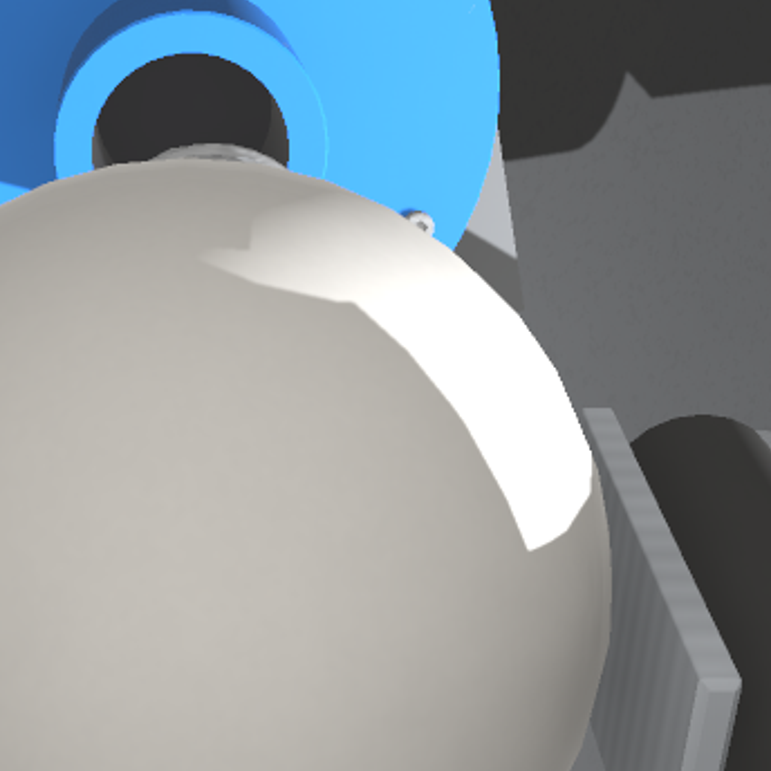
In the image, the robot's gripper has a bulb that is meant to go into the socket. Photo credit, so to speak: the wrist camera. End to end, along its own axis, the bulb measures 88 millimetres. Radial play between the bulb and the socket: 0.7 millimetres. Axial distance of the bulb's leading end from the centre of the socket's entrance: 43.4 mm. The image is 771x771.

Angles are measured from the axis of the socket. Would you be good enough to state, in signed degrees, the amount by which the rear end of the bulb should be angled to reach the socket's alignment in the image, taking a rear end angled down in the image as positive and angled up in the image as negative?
-4°

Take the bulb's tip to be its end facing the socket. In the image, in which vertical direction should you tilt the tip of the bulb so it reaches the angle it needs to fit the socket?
Down

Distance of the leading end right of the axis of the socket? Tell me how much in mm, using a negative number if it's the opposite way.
0.9

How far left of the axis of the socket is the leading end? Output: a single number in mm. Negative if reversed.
-0.9

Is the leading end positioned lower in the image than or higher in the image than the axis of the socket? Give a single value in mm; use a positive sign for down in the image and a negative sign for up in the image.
-0.1

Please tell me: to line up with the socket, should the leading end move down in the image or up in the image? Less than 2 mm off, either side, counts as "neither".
neither

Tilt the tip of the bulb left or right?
Left
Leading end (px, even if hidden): [214, 252]
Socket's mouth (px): [190, 152]
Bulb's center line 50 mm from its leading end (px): [196, 497]
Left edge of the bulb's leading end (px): [107, 250]
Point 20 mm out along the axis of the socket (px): [196, 193]
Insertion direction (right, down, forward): [-0.05, -0.41, 0.91]
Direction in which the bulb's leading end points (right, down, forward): [0.03, -0.47, 0.88]
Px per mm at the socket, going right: 7.2
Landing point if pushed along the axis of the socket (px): [197, 152]
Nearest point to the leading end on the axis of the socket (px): [206, 252]
